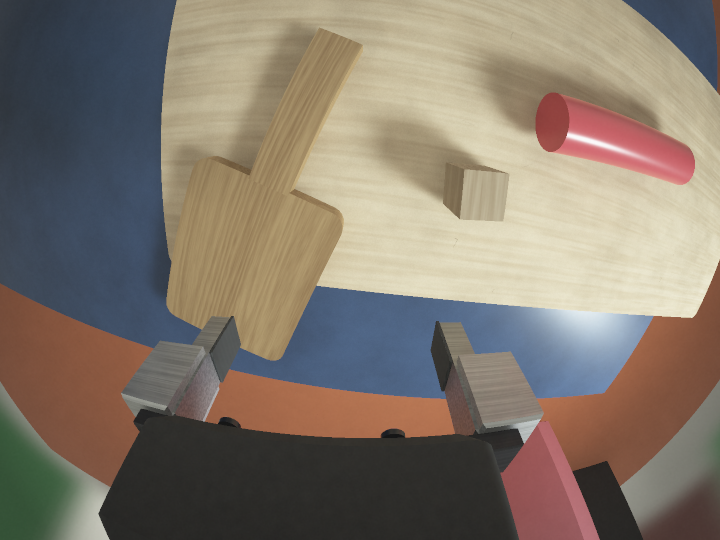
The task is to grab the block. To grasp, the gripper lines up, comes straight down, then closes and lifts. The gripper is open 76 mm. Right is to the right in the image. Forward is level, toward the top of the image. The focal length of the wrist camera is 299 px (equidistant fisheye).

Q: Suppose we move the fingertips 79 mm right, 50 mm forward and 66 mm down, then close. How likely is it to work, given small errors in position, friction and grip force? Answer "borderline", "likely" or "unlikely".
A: likely

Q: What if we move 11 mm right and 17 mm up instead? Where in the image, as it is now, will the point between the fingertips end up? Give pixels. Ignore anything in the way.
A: (360, 367)

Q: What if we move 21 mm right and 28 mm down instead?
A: (383, 297)

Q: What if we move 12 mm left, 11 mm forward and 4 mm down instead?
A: (298, 304)

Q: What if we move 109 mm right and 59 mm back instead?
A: (536, 409)
